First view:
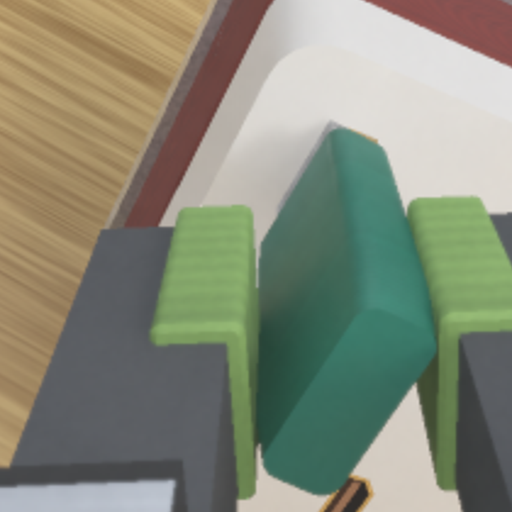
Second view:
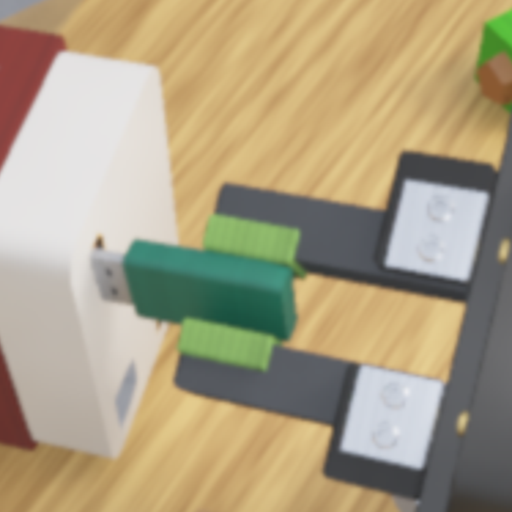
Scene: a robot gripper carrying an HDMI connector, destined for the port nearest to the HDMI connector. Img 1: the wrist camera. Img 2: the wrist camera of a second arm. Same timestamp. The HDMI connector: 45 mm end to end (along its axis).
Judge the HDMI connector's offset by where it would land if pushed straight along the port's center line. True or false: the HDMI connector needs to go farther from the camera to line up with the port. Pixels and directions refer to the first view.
True
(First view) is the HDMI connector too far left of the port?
yes
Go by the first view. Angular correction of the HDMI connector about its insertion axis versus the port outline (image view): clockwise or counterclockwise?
counterclockwise
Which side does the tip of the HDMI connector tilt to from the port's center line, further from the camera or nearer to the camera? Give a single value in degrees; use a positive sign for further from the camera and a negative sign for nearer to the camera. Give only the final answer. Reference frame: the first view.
7
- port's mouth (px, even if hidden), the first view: [342, 185]
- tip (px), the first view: [318, 171]
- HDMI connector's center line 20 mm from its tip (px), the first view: [327, 249]
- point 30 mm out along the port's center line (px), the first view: [366, 347]
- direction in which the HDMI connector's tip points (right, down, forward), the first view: [-0.03, -0.31, 0.95]
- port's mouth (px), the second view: [100, 259]
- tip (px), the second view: [98, 271]
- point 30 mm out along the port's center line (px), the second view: [228, 285]
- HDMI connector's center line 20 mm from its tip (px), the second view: [181, 286]
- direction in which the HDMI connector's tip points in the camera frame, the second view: [-0.92, -0.21, 0.32]
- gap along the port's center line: 1.0 mm
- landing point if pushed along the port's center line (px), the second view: [94, 270]
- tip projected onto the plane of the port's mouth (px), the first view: [317, 167]
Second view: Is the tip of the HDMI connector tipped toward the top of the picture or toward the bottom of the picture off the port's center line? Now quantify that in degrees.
1° down
